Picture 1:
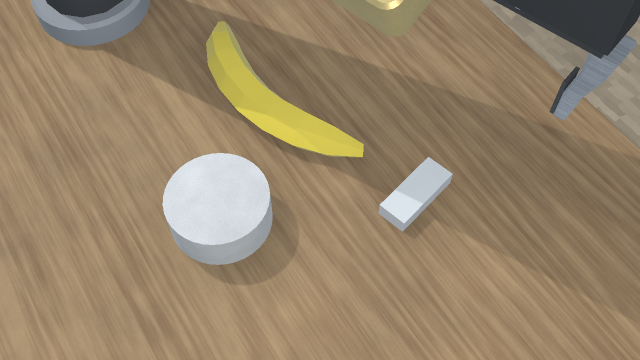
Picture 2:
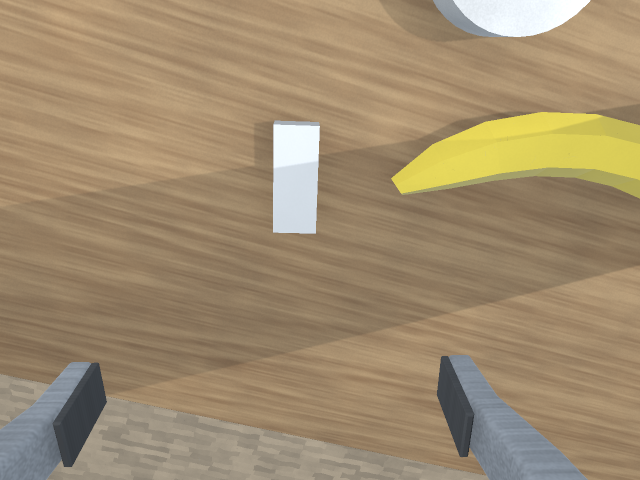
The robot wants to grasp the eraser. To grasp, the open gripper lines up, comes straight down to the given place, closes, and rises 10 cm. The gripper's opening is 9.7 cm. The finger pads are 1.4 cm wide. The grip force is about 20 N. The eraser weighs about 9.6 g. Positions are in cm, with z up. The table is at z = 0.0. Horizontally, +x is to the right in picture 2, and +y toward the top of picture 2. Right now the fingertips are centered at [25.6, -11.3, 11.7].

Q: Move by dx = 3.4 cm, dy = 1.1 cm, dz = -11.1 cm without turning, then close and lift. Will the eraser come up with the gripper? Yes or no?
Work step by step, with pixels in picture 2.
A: Open fingertips: [254, 215] and [451, 213]
Their height above the table: 0.6 cm
Way in: clear.
The fingers overlap it by 0.5 cm from their tips.
Width at the pads: 2.4 cm
Once gripped, the pads press on it about 15° from head-on.
Weight: about 9.6 g
Center of mass: [295, 178], 1.9 cm horizontally from the middle of where it's gripped
The pads can hold that.
Answer: Yes

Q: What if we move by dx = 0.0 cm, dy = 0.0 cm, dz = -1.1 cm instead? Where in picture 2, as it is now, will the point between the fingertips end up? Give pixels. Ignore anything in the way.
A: [274, 356]

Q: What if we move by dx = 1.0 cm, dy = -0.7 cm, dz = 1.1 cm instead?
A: [307, 424]

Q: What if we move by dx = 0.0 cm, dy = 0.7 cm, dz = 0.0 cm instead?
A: [271, 359]
